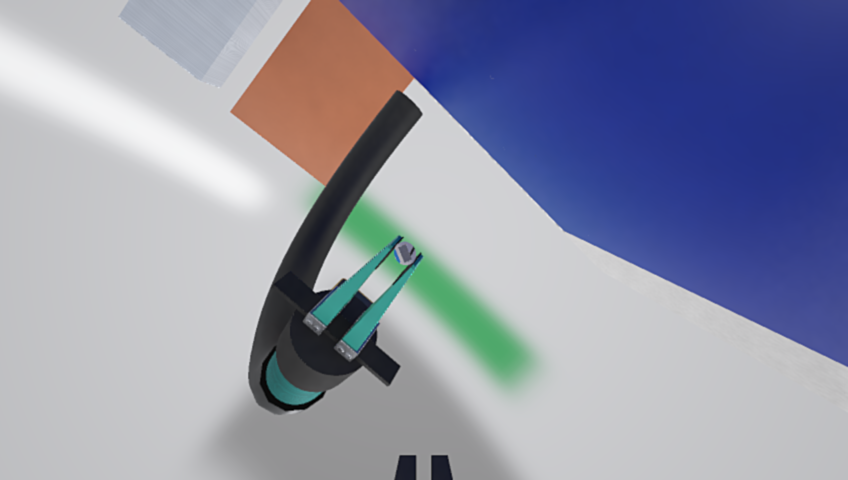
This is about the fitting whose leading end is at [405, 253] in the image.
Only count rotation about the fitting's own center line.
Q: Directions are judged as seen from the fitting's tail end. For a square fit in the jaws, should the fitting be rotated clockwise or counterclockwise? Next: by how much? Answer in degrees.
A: clockwise, 26°
